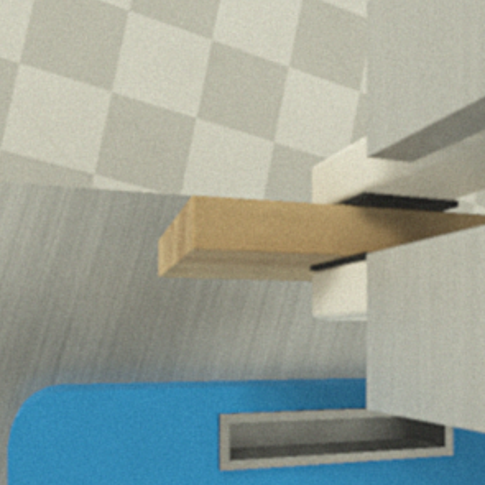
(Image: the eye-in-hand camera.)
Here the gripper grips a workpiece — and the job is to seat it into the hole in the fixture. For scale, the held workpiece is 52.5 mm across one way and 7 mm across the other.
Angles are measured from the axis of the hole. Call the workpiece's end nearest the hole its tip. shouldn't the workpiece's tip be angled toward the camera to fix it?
yes
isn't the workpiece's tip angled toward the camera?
no
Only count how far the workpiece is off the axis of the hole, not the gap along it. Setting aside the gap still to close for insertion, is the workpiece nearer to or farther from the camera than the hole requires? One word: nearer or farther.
nearer
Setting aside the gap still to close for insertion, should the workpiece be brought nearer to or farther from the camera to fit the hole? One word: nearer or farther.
farther
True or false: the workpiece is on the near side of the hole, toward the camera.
True
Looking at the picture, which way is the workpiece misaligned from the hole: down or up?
Up
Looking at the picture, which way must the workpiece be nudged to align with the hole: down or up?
Down
